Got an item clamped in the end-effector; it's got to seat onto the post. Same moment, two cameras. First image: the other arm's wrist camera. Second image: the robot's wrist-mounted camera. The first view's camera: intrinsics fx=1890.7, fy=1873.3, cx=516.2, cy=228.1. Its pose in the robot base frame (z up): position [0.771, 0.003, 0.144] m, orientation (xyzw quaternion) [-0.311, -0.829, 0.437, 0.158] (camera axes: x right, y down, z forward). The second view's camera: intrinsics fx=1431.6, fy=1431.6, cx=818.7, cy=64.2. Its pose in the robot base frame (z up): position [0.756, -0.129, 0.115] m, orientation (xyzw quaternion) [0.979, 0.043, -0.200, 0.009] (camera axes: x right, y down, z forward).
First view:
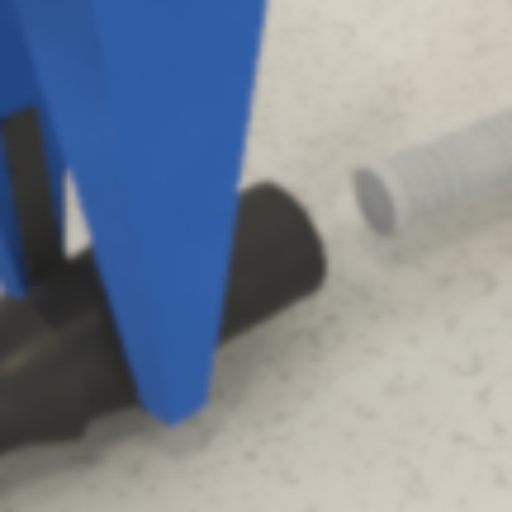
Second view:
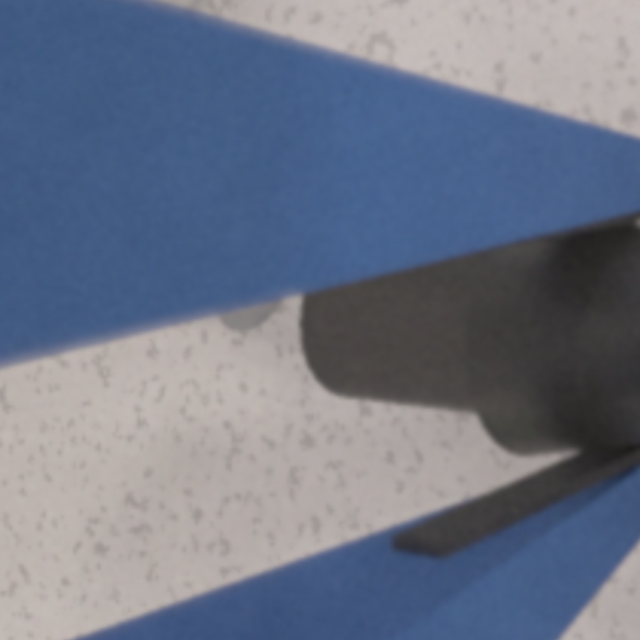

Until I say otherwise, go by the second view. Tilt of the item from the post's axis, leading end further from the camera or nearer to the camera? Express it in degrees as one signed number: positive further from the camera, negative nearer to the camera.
3

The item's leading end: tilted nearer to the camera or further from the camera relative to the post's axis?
Further

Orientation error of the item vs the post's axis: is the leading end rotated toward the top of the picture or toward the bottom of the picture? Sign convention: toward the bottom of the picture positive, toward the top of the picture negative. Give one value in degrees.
7

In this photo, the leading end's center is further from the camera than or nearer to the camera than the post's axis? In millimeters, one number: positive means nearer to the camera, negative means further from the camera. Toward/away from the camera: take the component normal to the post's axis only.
0
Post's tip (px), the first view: [374, 202]
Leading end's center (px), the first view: [286, 237]
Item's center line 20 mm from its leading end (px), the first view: [153, 307]
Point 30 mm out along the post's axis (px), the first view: [164, 290]
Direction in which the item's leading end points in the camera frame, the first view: [0.70, -0.41, 0.59]
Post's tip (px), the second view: [252, 280]
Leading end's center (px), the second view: [360, 310]
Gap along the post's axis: 13 mm
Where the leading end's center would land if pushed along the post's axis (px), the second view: [251, 282]
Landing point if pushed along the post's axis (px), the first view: [374, 200]

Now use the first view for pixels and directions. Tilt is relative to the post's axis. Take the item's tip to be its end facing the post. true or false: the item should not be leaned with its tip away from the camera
true

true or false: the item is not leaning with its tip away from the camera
false

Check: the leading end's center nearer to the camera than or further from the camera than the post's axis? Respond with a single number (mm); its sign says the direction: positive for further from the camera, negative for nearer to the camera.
0
